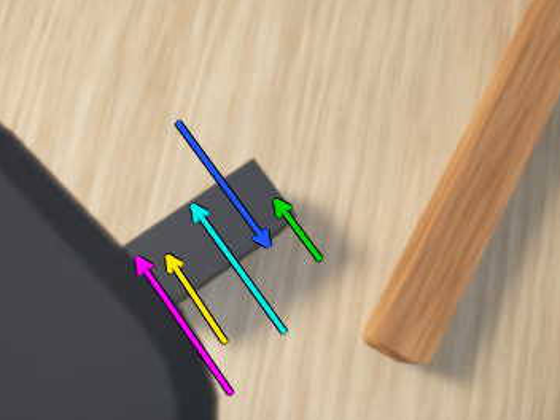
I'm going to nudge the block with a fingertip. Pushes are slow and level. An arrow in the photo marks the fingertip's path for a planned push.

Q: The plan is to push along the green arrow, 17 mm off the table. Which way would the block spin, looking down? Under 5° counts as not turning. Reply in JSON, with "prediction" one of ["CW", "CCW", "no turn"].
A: {"prediction": "CCW"}
